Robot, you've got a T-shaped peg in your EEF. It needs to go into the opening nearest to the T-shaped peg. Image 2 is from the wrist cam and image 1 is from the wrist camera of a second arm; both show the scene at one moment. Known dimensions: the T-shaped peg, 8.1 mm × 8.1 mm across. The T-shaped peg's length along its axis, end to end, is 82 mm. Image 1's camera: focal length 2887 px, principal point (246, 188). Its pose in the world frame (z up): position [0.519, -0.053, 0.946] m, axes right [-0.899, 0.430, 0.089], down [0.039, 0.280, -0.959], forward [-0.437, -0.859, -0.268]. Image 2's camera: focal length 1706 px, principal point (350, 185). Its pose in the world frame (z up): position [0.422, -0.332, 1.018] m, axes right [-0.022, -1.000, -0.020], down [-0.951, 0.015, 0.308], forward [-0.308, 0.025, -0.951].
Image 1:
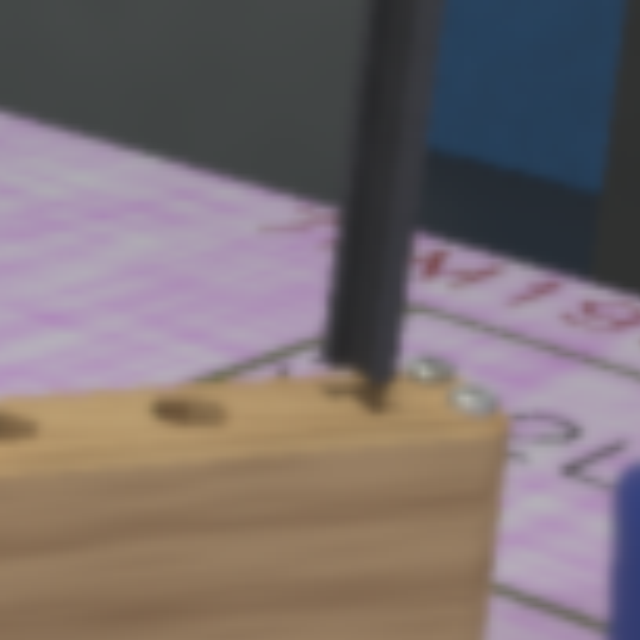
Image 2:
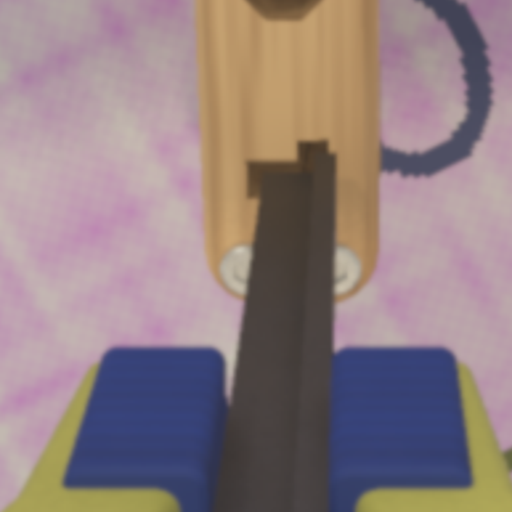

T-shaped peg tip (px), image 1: (367, 373)
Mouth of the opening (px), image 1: (371, 398)
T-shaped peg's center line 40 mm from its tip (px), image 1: (409, 27)
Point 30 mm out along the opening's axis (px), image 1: (399, 141)
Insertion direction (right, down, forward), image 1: [-0.09, 0.96, 0.27]
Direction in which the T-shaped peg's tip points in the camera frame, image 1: [-0.11, 0.97, 0.24]
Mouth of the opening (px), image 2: (287, 179)
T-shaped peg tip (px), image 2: (300, 185)
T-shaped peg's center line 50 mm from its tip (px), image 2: (283, 389)
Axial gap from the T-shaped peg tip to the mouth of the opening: 2 mm
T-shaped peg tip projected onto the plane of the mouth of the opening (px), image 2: (301, 179)
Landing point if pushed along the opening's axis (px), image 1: (364, 393)
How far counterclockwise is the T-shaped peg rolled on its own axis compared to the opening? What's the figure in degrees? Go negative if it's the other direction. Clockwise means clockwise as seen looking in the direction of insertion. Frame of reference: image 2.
-1
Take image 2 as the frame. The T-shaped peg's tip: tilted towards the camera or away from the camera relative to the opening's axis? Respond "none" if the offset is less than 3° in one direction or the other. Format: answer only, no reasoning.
none
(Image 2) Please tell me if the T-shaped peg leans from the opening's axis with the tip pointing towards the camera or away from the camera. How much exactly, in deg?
Towards, 1°
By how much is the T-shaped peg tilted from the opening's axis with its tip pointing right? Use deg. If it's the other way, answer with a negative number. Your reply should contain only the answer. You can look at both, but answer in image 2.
-1
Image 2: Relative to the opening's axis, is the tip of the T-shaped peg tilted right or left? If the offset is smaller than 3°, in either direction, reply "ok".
ok
